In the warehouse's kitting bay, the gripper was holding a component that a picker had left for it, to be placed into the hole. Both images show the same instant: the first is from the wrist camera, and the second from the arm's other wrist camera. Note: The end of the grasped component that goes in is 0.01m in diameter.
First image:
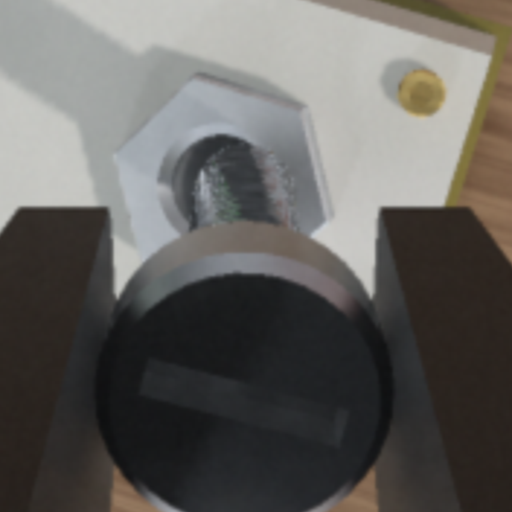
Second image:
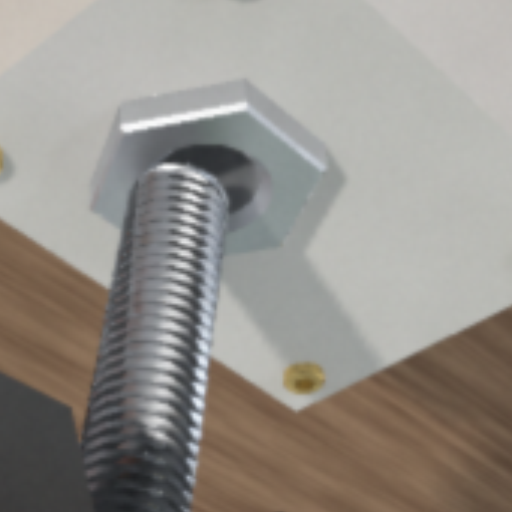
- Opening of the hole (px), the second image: (205, 191)
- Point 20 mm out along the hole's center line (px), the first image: (176, 220)
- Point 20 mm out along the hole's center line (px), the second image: (209, 355)
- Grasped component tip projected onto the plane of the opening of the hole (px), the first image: (248, 187)
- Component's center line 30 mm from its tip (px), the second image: (142, 426)
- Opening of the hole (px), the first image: (219, 187)

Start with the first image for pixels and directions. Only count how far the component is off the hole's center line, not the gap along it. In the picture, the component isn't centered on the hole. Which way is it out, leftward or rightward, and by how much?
Rightward, 3 mm

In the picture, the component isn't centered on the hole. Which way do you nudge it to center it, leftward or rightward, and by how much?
Leftward, 3 mm
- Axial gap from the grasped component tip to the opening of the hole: 3 mm
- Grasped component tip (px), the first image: (244, 190)

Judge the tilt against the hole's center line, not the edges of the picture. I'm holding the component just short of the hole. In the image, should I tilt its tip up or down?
Down

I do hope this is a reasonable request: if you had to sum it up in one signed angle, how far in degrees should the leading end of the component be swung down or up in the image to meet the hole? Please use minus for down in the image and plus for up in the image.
-5°

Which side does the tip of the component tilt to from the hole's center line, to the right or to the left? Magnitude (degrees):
Left, 10°

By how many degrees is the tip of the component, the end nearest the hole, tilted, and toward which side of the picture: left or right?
10° to the left
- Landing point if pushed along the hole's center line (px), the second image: (178, 182)
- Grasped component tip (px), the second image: (178, 202)

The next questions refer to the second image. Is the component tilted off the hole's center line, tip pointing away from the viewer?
Yes

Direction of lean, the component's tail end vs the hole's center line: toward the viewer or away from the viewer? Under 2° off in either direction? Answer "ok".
Toward

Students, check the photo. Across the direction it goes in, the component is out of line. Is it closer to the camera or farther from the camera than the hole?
Closer

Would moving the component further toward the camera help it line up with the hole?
No
